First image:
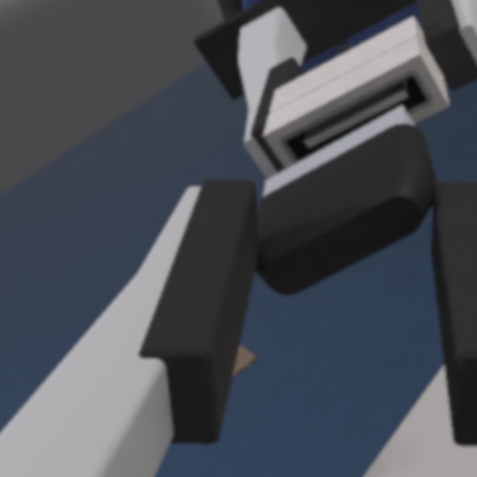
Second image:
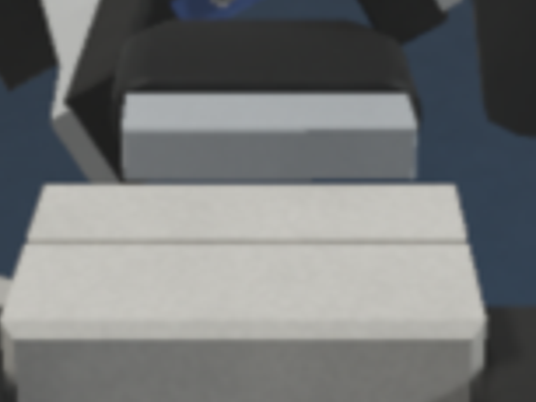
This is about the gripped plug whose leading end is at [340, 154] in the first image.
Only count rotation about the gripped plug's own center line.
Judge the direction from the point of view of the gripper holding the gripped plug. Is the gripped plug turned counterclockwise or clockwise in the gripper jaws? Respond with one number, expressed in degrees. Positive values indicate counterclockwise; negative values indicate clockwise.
31

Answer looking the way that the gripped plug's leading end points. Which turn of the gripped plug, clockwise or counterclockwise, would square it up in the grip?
Clockwise

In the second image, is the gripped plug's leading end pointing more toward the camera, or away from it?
Toward

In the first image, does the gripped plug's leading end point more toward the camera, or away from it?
Away

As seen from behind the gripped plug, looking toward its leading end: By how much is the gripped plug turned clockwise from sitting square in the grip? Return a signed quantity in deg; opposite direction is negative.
-31
